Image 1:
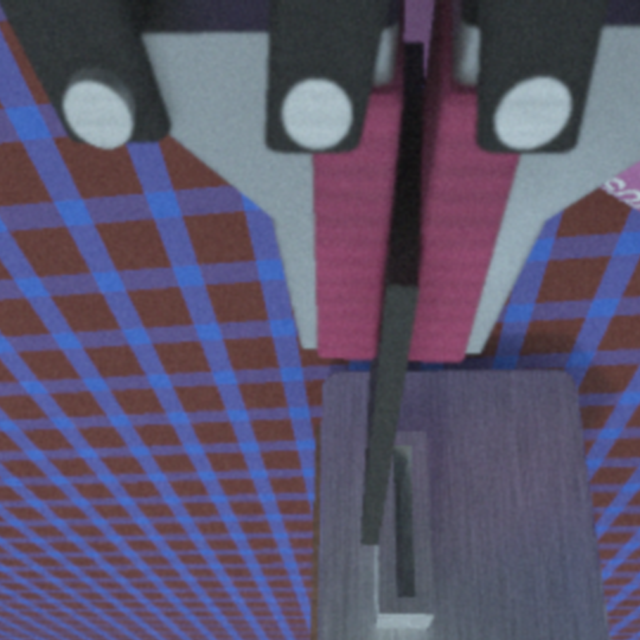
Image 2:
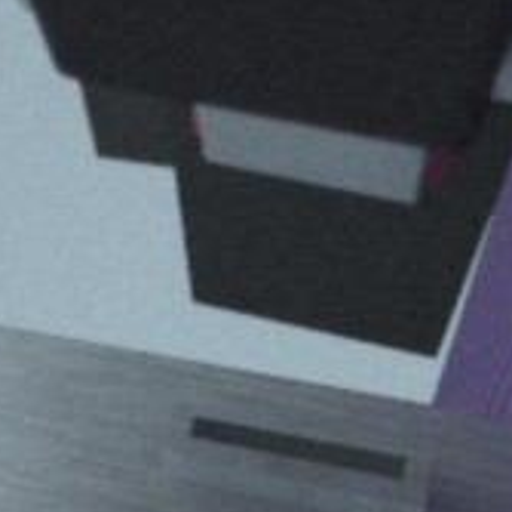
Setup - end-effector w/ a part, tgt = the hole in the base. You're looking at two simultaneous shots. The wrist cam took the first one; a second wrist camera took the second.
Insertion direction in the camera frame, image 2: [0.10, 0.38, 0.92]
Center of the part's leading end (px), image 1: (373, 457)
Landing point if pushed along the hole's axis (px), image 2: (309, 403)
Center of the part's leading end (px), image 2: (313, 322)
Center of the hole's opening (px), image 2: (296, 447)
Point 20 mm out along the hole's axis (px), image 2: (298, 382)
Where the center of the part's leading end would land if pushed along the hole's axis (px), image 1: (366, 515)
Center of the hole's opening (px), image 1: (403, 517)
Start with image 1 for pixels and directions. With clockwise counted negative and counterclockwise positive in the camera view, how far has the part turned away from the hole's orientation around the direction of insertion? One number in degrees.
-3°
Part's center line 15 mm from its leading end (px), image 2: (321, 248)
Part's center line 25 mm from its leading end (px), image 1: (385, 353)
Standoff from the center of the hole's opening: 22.5 mm
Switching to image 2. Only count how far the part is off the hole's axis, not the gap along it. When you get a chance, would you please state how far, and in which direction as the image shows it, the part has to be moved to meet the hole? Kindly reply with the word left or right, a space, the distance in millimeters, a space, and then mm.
left 1.6 mm
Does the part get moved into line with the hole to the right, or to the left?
left
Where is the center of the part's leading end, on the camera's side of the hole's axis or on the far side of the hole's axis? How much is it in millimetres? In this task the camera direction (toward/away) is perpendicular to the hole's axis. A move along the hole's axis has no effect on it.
7.0 mm to the far side
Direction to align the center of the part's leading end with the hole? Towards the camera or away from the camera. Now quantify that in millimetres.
7.0 mm towards
